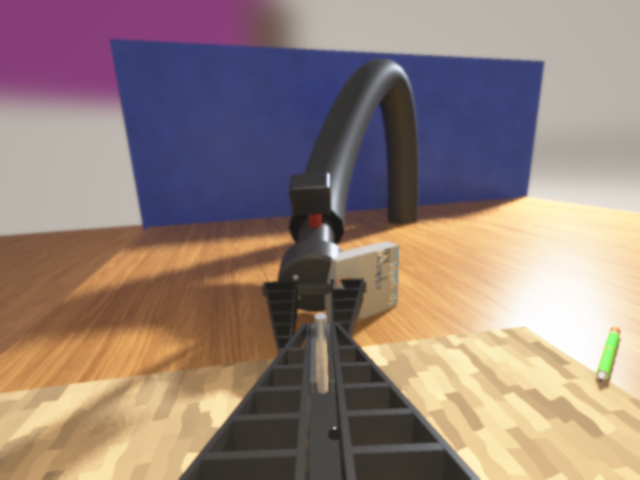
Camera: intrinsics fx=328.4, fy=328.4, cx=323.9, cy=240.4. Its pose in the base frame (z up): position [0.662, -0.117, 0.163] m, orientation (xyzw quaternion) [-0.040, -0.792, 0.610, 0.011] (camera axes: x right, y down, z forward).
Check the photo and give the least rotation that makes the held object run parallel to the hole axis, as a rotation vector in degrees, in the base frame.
[0, 0, 0]
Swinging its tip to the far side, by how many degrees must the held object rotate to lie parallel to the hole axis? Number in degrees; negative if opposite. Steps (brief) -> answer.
If it were straight, the held object would be seen about 50° from end-on
It's seen about 50° from end-on
Its back end leans 50 - 50 = 0°
Final answer: 0
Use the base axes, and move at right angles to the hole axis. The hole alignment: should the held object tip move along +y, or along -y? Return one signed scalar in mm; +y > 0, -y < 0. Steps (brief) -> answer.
Move right ≈ 5.0 mm, along [-1.00, 0.07, 0.00]
Move to the far side ≈ 0.1 mm, along [-0.07, -1.00, 0.00]
y: 5.0 × 0.07 + 0.1 × -1.0 = 0.2 mm
Final answer: 0.2
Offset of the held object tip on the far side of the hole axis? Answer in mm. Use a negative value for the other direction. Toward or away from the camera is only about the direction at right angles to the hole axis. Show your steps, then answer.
Tip at [322, 392], hole at [334, 433]
Gap along the axis ≈ 22.9 mm
Pushed straight in, it lands at [324, 434]
Its miss has a component of 0.2 px to the near side
Scale that way ≈ 1.75 px/mm
Offset = 0.2 / 1.75 = 0.1 mm
Final answer: -0.1
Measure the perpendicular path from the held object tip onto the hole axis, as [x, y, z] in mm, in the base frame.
[-5.0, 0.2, 0.0]
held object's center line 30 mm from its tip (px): [321, 333]
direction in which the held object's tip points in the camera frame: [0.02, 0.97, 0.26]
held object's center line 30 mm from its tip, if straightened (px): [320, 333]
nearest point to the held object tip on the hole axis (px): [333, 392]
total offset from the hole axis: 5.0 mm
